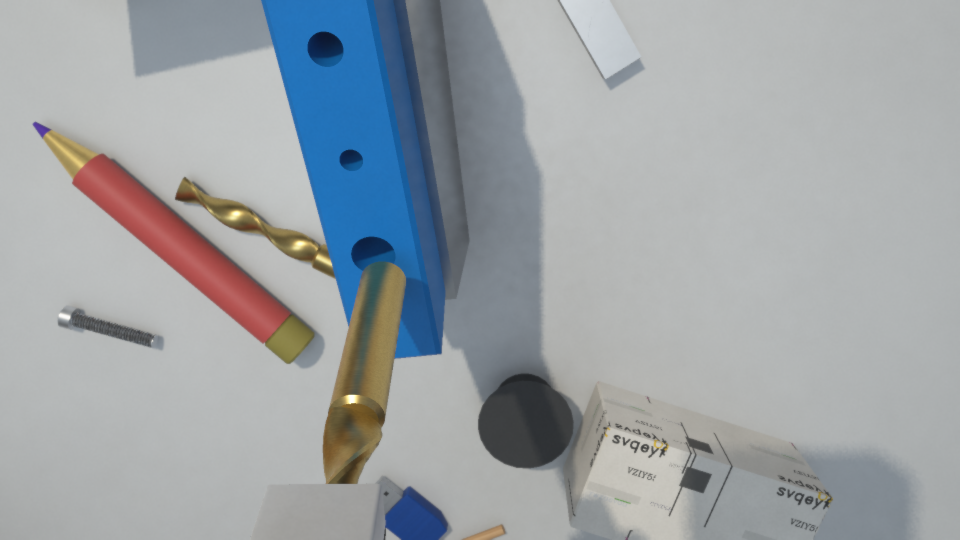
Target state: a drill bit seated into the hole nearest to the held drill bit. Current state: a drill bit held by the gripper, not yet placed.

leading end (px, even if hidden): (384, 278)
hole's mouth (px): (373, 255)
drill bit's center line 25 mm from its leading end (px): (371, 343)
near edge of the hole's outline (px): (376, 237)
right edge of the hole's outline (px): (395, 259)
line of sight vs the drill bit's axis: 34°
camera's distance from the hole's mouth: 20.0 cm
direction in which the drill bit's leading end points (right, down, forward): [0.01, -0.54, 0.84]
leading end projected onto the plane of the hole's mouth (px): (388, 254)
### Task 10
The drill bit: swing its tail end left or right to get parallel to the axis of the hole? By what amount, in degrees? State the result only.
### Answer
1° right
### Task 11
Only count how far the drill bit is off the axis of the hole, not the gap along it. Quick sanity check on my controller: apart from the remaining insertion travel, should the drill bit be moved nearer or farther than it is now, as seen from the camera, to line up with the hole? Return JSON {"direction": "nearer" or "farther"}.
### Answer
{"direction": "farther"}
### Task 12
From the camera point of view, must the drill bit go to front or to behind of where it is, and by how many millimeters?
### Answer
To behind, 1.0 mm
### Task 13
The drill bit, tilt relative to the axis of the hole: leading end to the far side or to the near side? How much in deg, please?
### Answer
0°
